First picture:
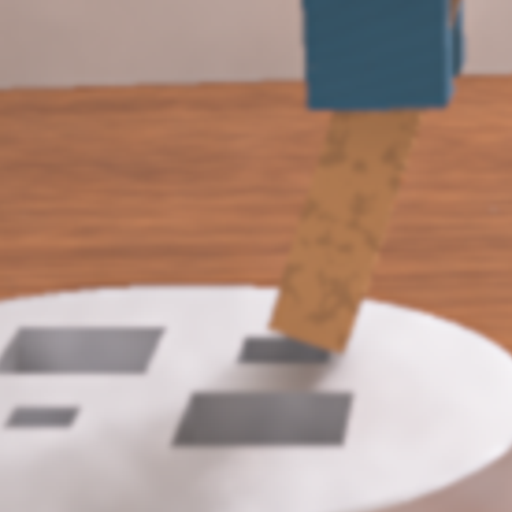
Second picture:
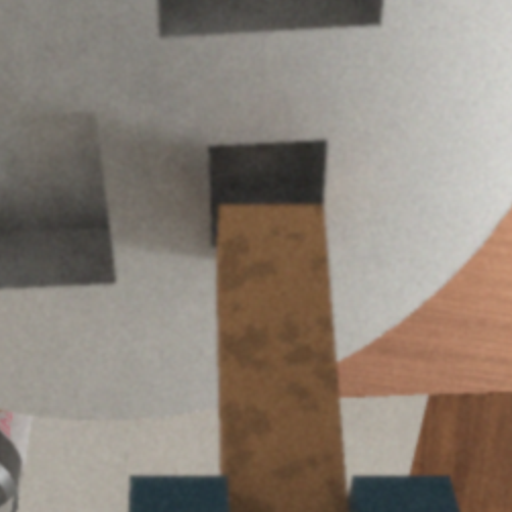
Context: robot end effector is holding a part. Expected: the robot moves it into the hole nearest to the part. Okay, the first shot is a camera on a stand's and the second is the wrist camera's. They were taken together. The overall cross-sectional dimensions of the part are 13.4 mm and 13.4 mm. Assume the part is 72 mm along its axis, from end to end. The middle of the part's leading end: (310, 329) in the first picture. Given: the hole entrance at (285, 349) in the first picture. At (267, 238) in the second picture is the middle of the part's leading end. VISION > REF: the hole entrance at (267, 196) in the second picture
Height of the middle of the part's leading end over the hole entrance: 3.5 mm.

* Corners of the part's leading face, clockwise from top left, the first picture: (278, 305), (354, 330), (344, 355), (266, 329)
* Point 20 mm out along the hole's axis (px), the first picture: (281, 232)
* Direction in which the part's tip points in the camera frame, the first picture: [-0.28, 0.90, 0.34]
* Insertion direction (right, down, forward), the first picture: [0.03, 0.95, 0.30]
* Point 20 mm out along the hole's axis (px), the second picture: (278, 285)
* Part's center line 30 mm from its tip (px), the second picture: (277, 437)
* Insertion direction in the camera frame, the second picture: [0.00, -0.73, 0.68]
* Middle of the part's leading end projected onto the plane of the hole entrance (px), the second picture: (265, 224)
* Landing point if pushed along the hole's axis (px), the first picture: (311, 350)
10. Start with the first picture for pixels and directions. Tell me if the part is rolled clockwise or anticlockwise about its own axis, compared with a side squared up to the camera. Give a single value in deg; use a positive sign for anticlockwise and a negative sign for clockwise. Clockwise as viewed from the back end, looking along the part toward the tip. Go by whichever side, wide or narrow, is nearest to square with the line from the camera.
-2
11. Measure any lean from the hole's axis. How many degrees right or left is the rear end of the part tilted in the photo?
18° right.
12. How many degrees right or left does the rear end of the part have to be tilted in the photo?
18° left.
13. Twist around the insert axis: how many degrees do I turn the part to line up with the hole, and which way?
3°, counterclockwise
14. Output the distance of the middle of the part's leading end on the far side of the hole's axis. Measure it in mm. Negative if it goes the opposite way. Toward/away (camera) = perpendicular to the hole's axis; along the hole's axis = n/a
-0.5
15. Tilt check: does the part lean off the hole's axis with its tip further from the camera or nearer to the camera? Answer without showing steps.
Further
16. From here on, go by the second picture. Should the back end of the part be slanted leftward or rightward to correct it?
It should be slanted rightward.
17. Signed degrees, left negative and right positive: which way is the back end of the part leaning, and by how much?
-3°
